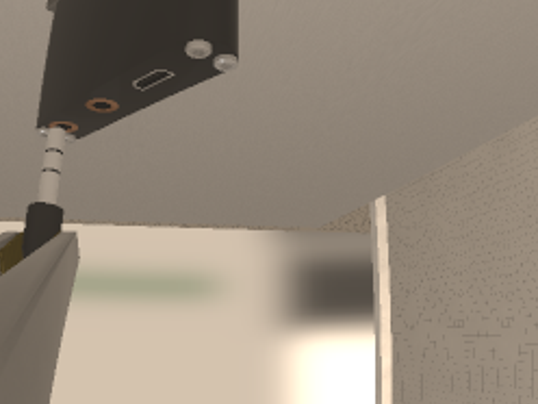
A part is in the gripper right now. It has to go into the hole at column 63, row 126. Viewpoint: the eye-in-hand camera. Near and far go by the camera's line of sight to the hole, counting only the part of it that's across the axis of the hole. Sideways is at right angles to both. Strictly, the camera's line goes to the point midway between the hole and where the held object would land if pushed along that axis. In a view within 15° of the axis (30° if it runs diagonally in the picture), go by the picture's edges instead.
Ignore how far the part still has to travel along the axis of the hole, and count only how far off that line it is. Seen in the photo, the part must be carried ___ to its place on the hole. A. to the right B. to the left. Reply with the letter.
A
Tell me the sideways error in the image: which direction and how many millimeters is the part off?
Left, 2 mm
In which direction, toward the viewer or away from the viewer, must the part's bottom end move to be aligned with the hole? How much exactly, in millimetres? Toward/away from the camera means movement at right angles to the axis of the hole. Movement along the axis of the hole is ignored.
Can't tell exactly from this view: probably between 11 mm away and 22 mm away. I'd look again from closer, or from another side.
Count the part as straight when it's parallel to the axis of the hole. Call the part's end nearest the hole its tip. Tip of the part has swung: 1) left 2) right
2
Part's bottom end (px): (58, 130)
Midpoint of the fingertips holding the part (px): (43, 243)
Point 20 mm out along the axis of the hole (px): (58, 177)
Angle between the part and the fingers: 51°
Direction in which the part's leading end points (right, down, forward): [-0.02, -0.93, 0.36]
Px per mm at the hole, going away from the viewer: 0.9
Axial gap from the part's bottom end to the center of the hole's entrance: 7 mm
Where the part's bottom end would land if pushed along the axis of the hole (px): (60, 110)
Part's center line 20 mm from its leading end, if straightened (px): (52, 185)
